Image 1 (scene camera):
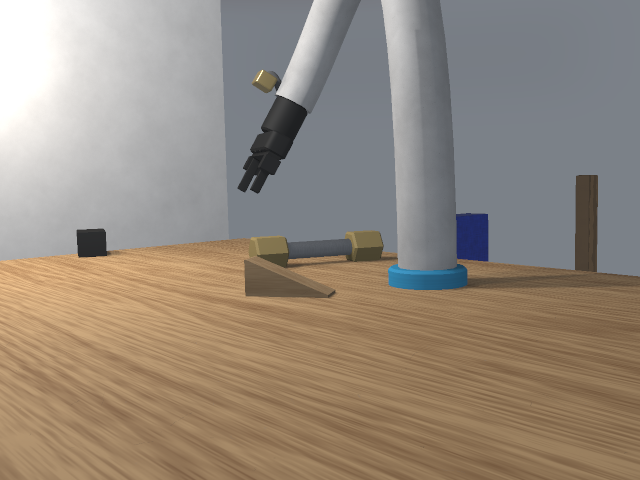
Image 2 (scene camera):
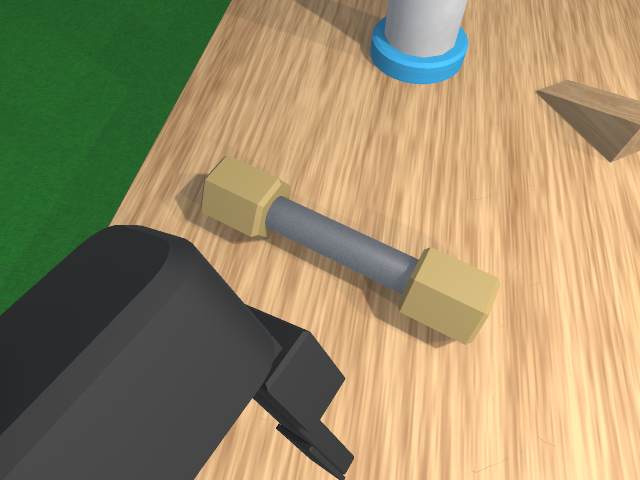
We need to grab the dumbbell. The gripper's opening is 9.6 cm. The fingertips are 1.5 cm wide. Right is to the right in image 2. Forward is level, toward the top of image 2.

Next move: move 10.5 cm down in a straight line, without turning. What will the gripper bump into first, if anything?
The table
